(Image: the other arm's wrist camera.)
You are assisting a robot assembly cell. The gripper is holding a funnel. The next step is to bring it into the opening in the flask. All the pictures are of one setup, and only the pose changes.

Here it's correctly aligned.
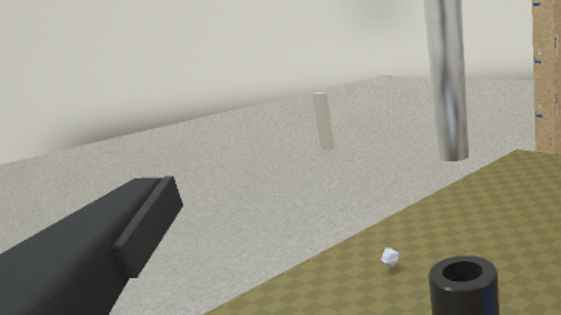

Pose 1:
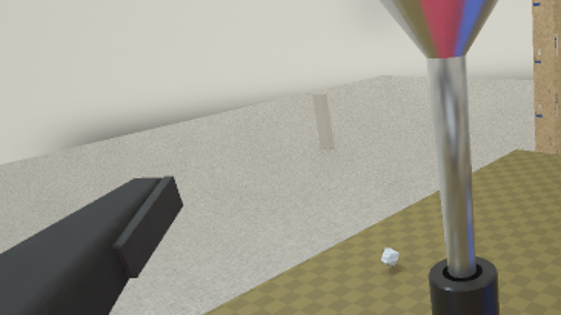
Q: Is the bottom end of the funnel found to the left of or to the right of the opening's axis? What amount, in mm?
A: 0.0 mm
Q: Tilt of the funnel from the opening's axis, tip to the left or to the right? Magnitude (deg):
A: 0°
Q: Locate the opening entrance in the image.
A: [462, 271]

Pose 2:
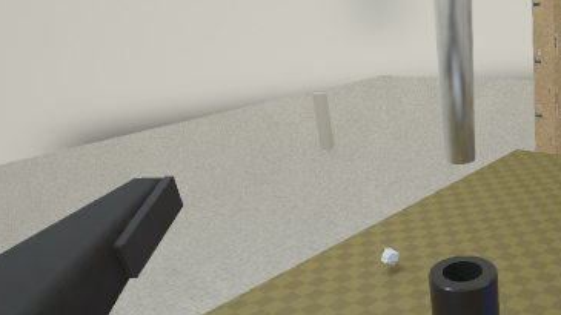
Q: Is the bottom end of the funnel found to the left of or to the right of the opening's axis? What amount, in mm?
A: right, 1.3 mm
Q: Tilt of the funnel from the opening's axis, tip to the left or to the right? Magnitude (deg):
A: left, 1°
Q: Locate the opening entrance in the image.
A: [462, 271]

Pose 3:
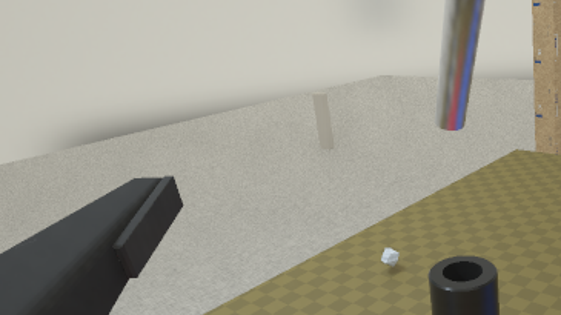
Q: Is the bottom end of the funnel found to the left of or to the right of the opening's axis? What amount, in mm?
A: left, 0.4 mm
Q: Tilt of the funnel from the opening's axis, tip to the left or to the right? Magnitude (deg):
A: left, 10°
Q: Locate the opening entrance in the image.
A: [462, 271]

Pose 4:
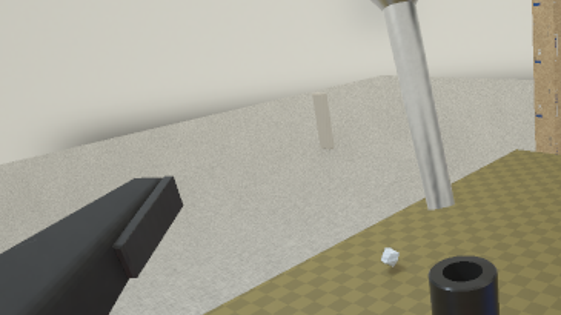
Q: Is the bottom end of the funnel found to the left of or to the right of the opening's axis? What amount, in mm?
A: left, 3.6 mm
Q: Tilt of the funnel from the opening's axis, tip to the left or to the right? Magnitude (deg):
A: right, 7°
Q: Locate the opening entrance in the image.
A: [462, 271]

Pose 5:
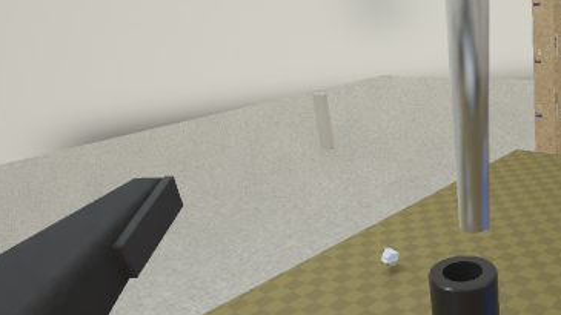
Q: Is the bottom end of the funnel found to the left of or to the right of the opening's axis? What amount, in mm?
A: right, 3.2 mm
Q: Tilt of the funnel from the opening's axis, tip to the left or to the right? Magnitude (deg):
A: left, 1°
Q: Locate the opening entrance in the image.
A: [462, 271]

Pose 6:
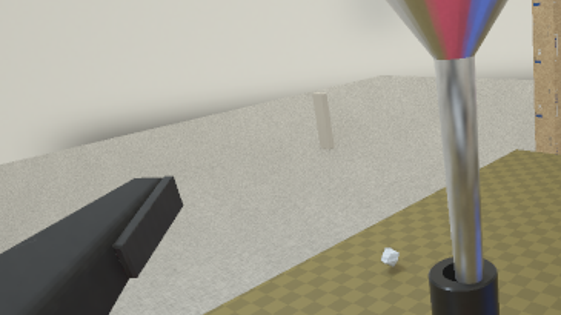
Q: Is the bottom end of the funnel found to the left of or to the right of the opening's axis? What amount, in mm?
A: right, 1.5 mm
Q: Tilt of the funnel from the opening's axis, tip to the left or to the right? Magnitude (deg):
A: 0°
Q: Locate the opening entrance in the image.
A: [462, 271]

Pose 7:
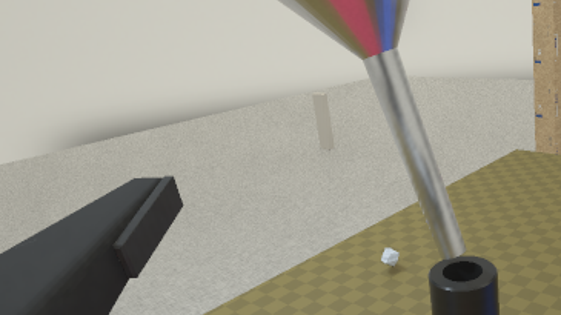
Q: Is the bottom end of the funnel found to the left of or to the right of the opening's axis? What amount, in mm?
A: left, 1.7 mm
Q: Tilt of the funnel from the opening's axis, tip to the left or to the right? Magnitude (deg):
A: right, 15°
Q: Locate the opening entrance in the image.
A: [462, 271]
